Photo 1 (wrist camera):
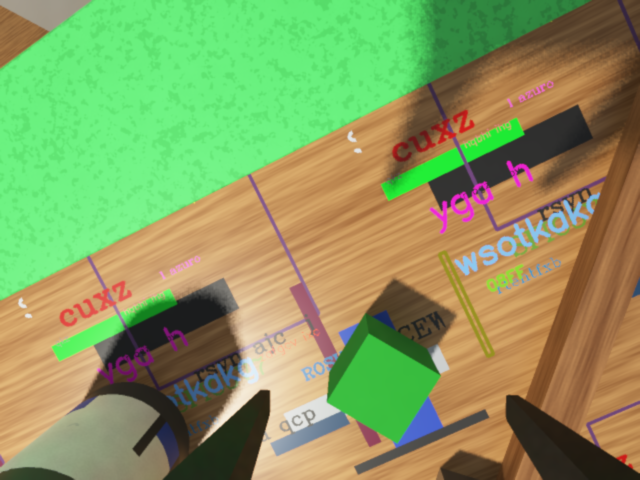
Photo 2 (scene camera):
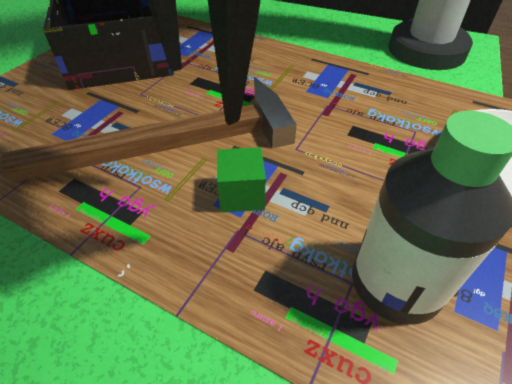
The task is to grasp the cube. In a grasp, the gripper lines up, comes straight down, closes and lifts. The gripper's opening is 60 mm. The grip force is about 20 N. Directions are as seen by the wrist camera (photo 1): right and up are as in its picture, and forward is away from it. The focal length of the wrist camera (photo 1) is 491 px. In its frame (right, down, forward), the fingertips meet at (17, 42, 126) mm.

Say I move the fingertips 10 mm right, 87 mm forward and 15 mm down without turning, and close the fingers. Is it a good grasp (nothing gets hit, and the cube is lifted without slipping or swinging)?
Yes

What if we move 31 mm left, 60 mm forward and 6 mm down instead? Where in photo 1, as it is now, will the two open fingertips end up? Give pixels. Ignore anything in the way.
(204, 365) and (362, 368)

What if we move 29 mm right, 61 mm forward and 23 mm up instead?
(361, 287) and (520, 289)
